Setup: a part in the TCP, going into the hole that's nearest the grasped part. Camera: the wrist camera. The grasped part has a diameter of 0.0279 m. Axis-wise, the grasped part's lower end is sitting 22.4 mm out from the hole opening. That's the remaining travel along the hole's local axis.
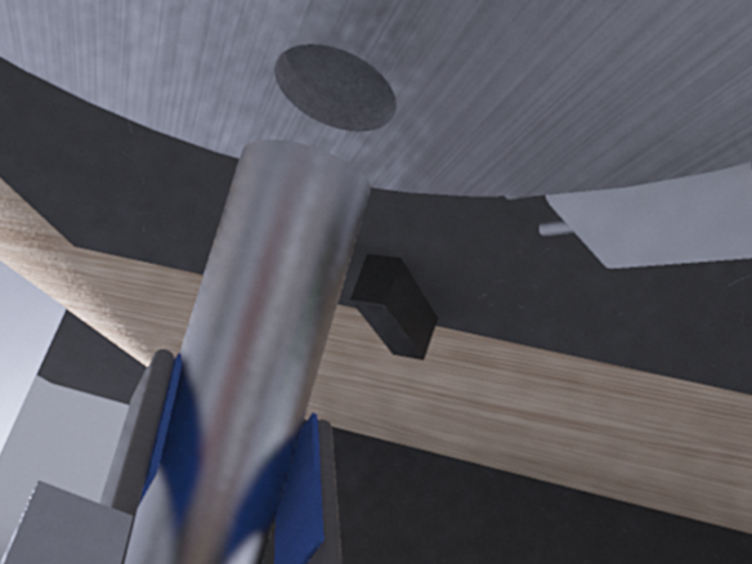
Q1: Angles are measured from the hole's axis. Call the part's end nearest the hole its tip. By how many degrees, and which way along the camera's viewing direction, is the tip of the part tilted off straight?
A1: 7° toward the camera
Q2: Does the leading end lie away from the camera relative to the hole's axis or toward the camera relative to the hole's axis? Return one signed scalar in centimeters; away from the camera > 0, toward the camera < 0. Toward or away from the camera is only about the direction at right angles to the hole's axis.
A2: -0.33
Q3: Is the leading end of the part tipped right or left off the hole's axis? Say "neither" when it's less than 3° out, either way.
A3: left
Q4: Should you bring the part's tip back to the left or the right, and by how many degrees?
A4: The right, 5°
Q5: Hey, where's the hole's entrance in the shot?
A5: [334, 90]
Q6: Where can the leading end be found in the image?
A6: [305, 172]
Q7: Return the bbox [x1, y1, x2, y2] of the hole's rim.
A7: [274, 43, 396, 131]
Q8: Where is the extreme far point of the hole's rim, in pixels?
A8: [322, 123]
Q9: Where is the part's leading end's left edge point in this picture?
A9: [241, 151]
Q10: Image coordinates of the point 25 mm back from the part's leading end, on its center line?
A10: [272, 285]
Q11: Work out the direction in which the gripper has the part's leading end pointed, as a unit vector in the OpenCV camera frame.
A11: [0.28, -0.96, 0.10]
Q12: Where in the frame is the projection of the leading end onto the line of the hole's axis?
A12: [299, 178]
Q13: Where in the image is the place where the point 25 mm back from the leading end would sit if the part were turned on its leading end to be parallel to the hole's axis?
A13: [263, 278]
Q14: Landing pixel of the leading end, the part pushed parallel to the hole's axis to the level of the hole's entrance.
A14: [341, 83]
